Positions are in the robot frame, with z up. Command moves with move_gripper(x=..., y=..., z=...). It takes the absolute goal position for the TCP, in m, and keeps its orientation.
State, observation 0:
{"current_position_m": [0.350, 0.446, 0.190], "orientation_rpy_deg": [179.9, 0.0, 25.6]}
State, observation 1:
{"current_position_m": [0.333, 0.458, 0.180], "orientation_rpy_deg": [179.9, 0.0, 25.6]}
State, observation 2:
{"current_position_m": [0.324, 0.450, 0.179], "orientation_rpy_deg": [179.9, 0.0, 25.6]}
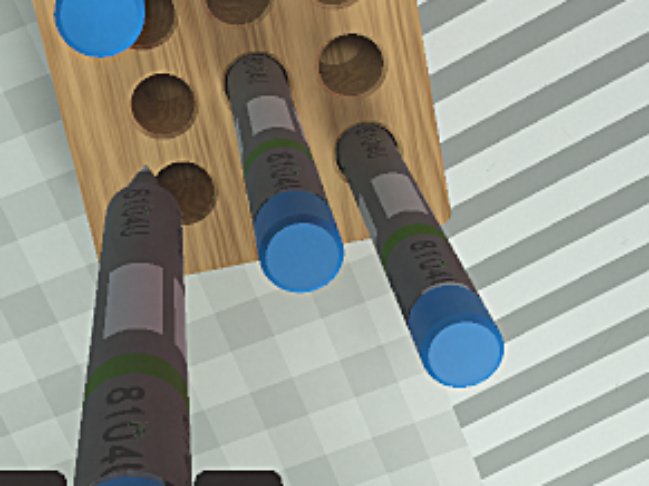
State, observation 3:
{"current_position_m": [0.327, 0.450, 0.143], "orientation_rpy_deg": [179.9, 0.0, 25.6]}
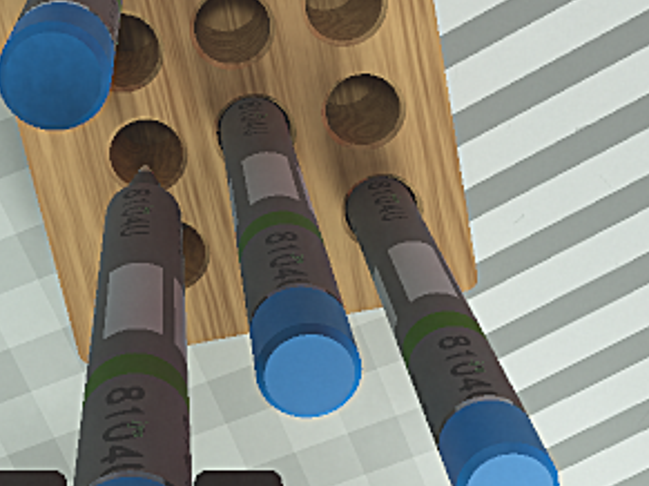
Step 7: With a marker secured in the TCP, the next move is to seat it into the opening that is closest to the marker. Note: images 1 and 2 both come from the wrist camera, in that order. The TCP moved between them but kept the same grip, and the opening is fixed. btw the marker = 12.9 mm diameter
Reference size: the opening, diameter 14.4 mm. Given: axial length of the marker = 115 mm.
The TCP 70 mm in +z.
move_gripper(x=0.327, y=0.450, z=0.213)
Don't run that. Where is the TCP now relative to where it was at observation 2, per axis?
[0.003, 0.000, -0.036]
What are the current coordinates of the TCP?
[0.327, 0.450, 0.143]
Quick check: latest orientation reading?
[179.9, 0.0, 25.6]
